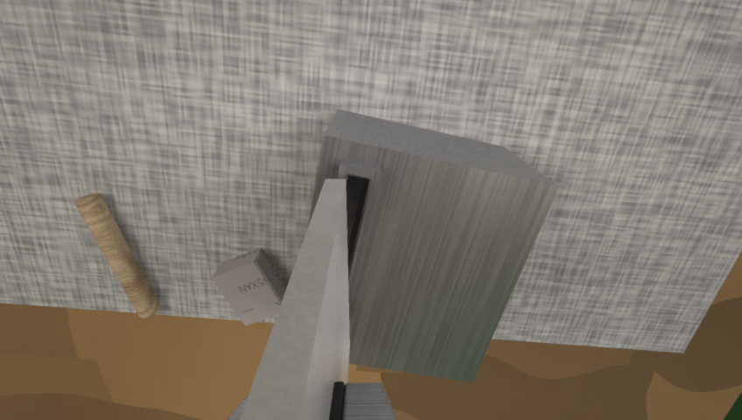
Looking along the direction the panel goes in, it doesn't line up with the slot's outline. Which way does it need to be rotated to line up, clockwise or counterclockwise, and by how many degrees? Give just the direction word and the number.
clockwise 12

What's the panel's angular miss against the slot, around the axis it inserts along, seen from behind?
12 degrees counterclockwise
